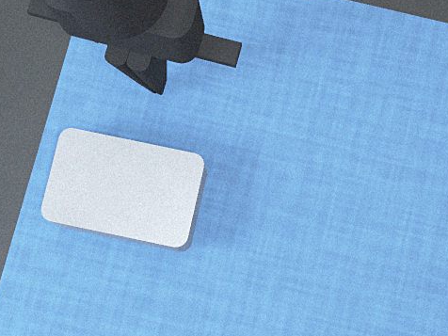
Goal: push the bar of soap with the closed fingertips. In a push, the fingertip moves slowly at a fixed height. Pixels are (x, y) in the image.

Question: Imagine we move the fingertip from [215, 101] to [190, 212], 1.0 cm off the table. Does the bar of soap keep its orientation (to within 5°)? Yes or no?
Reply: No
